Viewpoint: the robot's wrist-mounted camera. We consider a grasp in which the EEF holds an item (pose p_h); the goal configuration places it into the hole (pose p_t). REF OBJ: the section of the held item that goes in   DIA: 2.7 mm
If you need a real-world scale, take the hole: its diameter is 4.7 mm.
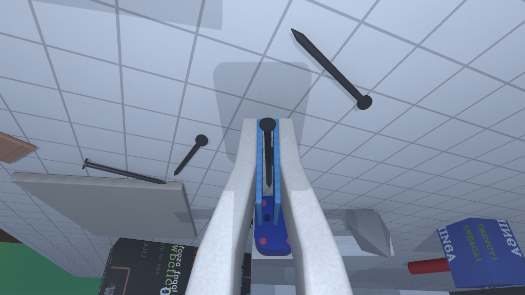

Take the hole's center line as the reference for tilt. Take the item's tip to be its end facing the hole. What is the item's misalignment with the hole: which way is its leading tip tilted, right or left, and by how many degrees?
Right, 2 degrees
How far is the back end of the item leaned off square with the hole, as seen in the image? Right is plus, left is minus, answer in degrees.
-2°
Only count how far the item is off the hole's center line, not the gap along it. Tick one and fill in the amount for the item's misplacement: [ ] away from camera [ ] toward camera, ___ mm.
Toward camera, 3 mm
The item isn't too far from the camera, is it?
No, it isn't.
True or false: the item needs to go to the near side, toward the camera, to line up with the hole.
False
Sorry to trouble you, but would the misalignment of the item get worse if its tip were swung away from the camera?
No
